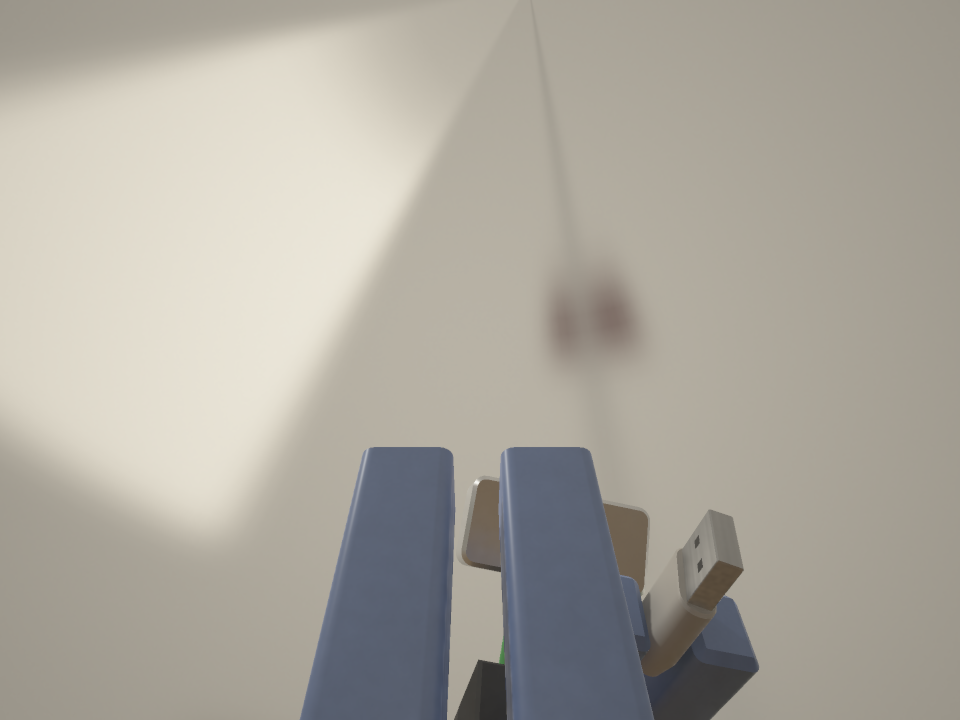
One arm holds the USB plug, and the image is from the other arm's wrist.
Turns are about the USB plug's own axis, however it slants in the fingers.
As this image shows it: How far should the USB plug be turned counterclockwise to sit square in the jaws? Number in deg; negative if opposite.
11
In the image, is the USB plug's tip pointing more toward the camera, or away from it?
toward
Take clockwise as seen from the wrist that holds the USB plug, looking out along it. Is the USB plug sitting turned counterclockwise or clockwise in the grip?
counterclockwise
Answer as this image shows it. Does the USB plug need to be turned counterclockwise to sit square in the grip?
yes
